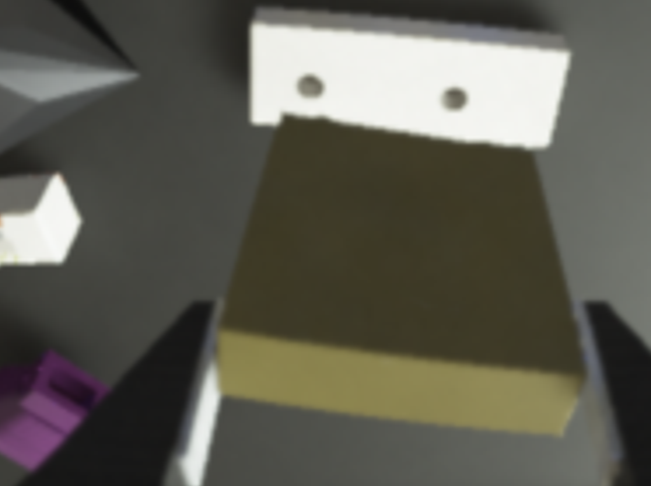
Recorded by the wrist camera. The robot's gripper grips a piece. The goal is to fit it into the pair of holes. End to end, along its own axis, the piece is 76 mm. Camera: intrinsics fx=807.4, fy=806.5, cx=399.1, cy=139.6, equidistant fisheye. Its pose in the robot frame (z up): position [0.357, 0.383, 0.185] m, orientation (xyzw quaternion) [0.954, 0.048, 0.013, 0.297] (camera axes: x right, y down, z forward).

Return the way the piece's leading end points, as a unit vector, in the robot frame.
[0.02, -0.09, -1.00]
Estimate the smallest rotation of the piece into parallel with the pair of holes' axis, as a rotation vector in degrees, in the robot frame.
[5, 1, 0]
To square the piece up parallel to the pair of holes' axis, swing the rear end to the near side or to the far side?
far side
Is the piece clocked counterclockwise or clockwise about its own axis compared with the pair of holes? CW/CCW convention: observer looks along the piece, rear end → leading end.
clockwise
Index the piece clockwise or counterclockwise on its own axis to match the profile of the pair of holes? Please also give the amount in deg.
counterclockwise, 4 degrees
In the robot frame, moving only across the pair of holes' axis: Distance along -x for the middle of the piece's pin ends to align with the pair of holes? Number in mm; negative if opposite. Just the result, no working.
5
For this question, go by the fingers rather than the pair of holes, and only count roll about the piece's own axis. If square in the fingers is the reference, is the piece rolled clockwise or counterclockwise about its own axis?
clockwise
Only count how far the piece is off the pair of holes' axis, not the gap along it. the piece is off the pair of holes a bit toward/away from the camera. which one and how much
toward, 4 mm
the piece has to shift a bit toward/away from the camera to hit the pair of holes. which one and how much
away, 4 mm
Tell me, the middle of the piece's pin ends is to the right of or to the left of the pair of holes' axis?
right
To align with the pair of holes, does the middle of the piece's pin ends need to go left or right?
left
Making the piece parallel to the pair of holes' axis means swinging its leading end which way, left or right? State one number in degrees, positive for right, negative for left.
-1
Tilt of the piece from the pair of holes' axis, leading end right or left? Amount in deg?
right, 1 degree
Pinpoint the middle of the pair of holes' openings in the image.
(382, 93)
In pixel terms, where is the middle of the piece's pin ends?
(403, 139)
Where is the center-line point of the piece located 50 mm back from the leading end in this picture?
(400, 279)
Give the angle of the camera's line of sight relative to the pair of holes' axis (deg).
31 degrees
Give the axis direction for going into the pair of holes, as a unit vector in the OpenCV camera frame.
[0.00, -0.57, 0.82]
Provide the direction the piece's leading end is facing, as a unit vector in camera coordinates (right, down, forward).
[0.01, -0.49, 0.87]
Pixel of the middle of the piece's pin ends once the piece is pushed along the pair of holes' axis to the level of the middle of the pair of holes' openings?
(403, 81)
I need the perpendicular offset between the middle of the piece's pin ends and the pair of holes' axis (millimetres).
6 mm
